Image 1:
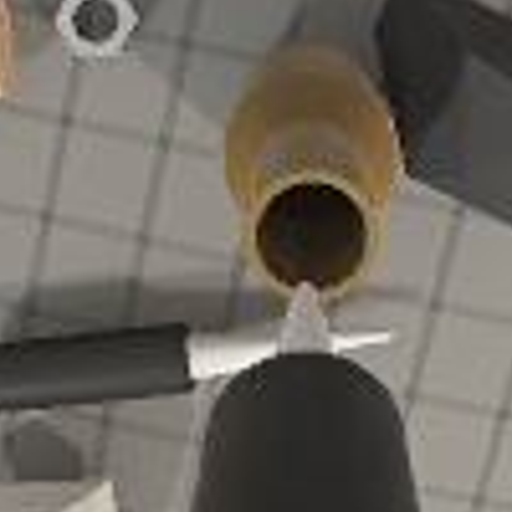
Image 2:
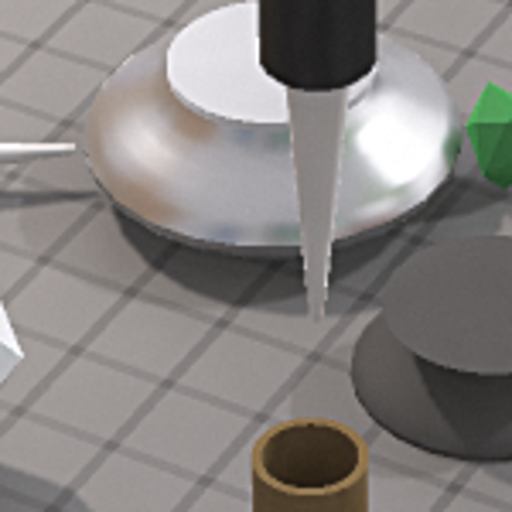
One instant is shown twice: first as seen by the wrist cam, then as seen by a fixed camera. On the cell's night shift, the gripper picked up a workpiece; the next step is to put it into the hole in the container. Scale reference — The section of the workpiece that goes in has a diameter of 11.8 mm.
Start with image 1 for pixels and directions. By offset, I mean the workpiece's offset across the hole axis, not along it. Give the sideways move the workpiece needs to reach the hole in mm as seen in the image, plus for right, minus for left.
+1 mm
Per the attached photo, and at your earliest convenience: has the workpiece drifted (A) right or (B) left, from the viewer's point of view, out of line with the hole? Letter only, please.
B
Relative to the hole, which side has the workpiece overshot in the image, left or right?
Left
